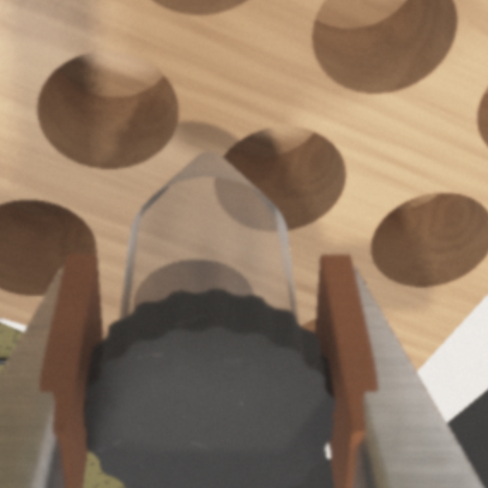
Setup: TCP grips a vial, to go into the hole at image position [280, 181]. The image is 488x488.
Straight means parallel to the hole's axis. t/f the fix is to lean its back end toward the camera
false
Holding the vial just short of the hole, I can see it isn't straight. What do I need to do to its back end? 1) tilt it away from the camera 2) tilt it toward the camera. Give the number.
1
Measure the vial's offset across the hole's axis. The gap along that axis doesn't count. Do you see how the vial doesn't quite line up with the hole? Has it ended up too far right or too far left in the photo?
It's ended up too far left.
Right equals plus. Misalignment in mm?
-14.1 mm
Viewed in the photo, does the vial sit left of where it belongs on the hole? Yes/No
Yes
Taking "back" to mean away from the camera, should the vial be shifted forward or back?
back
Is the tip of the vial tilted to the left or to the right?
The tip is tilted to the right.
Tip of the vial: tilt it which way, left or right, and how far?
2.5° to the left
